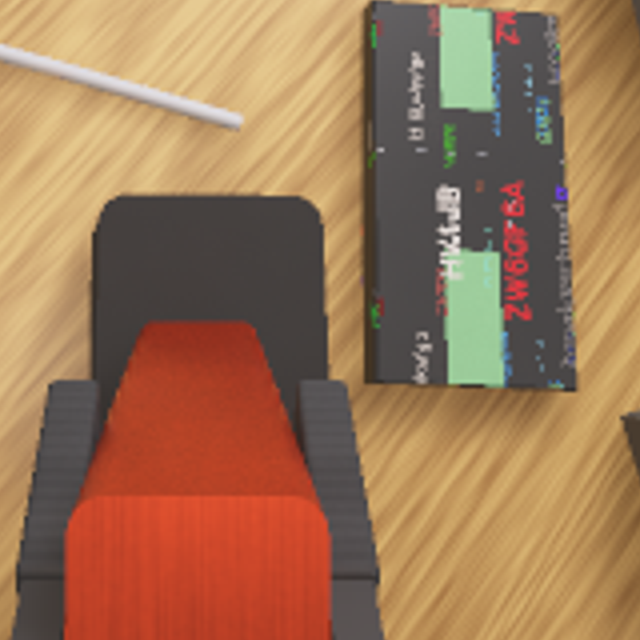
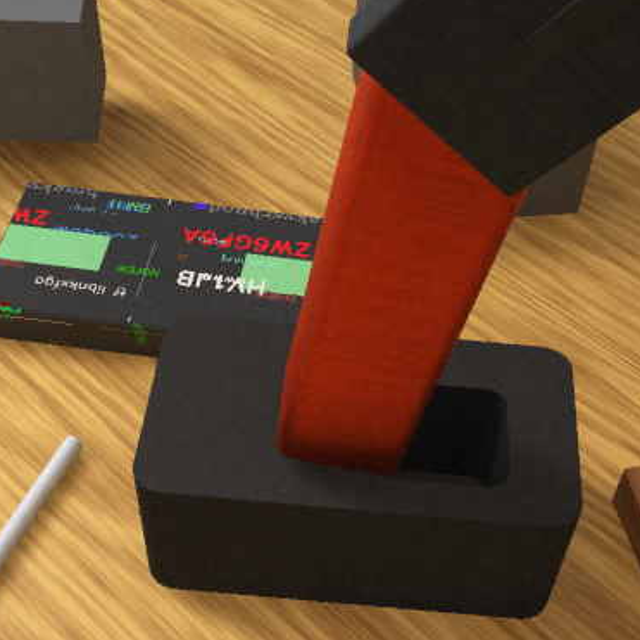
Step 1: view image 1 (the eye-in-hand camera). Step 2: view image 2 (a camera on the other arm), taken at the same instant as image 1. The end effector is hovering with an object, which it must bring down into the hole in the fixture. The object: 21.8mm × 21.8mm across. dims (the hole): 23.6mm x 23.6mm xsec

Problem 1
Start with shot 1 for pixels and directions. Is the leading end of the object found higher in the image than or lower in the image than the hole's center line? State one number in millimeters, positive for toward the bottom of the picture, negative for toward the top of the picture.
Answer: -18.2
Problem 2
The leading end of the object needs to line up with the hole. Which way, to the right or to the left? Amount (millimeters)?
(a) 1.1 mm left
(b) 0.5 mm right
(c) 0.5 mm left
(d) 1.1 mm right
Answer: d
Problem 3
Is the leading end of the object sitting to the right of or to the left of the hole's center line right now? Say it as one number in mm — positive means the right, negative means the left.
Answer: -1.1
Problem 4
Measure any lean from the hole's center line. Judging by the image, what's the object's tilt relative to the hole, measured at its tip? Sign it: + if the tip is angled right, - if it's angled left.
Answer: 8°
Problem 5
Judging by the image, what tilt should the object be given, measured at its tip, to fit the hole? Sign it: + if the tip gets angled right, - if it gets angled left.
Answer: -8°
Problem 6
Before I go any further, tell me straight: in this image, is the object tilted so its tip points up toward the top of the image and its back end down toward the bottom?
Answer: Yes
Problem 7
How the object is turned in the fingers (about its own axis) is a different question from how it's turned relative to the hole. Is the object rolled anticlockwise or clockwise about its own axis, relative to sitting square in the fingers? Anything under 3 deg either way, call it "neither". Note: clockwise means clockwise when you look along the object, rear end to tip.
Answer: neither
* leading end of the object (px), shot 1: (197, 382)
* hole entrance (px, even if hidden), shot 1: (201, 487)
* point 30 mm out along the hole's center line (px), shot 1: (228, 508)
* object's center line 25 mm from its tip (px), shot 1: (197, 411)
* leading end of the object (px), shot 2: (341, 415)
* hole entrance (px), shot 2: (443, 432)
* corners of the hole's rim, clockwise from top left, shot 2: (380, 379), (507, 390), (509, 489), (373, 477)
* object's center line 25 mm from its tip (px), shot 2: (374, 322)
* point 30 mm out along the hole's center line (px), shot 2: (467, 300)
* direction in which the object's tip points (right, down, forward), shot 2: [-0.21, 0.43, 0.88]
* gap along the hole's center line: 3.1 mm
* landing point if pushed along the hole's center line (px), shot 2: (341, 427)
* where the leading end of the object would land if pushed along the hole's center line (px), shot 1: (195, 382)
